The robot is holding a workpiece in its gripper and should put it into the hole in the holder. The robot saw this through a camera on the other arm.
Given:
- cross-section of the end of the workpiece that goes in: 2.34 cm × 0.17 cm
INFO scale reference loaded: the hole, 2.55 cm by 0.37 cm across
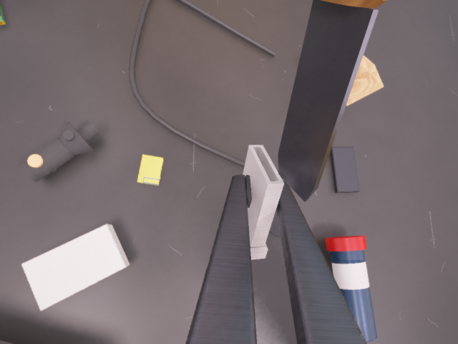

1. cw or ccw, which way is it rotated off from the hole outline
ccw

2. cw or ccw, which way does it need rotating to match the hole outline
cw

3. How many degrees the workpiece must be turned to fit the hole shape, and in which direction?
11° clockwise

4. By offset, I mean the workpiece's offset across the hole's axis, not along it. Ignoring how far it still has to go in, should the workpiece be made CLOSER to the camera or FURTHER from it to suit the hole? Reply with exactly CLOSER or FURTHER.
FURTHER

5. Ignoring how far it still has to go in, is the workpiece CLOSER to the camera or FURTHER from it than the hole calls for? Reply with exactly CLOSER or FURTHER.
CLOSER

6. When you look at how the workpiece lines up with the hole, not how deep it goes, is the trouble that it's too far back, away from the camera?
No

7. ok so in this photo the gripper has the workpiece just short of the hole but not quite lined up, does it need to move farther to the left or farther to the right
farther to the left

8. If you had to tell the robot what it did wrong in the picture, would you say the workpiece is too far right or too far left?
I'd say it's too far right.

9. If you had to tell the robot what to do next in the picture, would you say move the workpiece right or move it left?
I'd say move it left.

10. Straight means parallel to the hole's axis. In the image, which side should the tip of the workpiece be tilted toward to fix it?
Left

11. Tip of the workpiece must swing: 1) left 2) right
1
